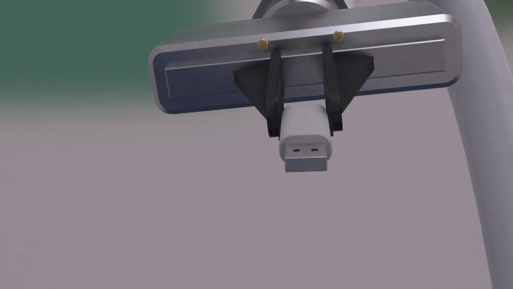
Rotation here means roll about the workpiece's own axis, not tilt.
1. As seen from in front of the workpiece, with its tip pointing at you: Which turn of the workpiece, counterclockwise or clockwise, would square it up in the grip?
Counterclockwise
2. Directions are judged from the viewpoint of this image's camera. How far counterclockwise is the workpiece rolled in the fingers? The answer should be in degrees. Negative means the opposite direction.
-4
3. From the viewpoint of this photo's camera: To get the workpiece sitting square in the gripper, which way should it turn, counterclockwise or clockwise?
Counterclockwise
